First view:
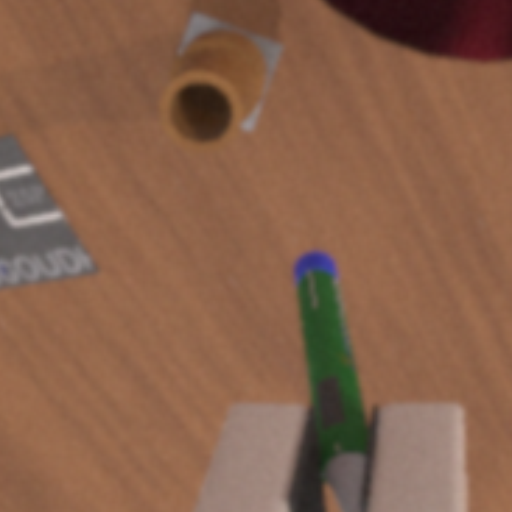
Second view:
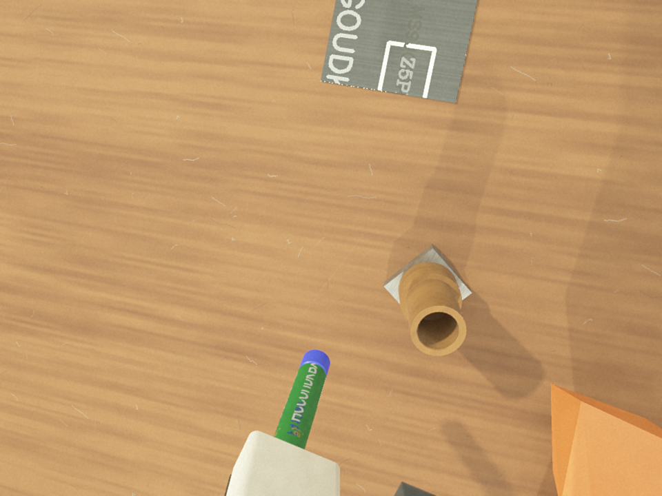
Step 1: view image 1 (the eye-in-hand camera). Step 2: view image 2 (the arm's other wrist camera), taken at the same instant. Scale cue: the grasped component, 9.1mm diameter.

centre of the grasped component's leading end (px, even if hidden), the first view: [314, 267]
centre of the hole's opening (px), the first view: [200, 112]
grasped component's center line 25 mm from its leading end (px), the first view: [324, 328]
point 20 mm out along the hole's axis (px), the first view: [185, 141]
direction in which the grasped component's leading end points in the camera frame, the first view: [-0.18, -0.33, 0.93]
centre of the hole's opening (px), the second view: [438, 331]
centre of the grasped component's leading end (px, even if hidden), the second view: [317, 360]
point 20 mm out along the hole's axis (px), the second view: [445, 360]
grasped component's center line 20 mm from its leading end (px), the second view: [304, 396]
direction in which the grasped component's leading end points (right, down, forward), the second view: [0.17, -0.39, 0.90]
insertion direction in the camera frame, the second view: [0.04, -0.33, 0.94]
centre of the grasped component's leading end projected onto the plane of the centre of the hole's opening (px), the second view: [318, 347]
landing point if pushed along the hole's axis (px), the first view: [316, 250]
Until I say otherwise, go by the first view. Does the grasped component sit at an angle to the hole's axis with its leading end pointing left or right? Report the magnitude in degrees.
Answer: 8° left
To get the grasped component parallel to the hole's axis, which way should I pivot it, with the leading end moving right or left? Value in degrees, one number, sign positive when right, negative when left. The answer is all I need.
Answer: 8
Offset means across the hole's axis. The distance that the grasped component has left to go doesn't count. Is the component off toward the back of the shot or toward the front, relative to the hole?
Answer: Toward the back
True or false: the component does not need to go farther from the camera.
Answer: True
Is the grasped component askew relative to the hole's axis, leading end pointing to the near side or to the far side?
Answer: near side
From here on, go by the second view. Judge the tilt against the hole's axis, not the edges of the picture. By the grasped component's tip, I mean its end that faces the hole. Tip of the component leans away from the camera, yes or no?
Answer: No
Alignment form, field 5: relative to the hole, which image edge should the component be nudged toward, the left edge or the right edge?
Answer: Right edge
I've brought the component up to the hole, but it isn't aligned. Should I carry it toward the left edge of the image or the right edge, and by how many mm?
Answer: The right edge, 40.3 mm
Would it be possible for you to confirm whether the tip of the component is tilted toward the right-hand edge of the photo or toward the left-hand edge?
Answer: It is tilted toward the right-hand edge.
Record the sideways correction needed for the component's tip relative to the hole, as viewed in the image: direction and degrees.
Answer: Left, 8°
